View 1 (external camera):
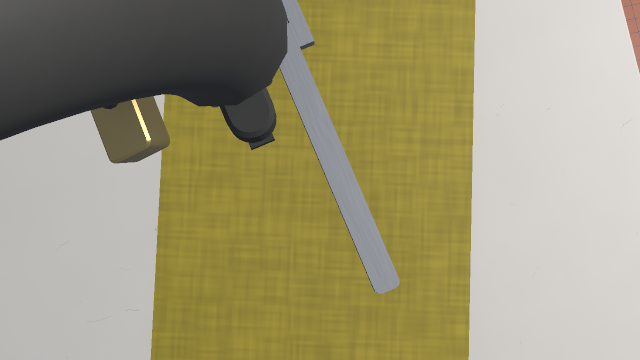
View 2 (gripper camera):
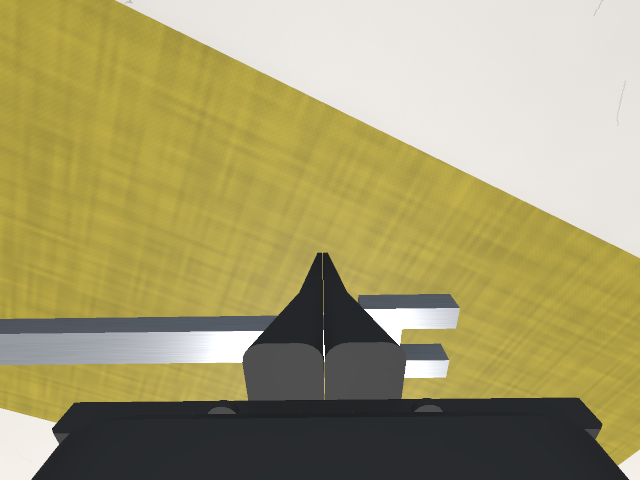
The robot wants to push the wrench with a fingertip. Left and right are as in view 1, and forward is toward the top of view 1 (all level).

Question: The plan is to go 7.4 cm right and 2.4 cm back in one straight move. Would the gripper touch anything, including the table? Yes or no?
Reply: Yes
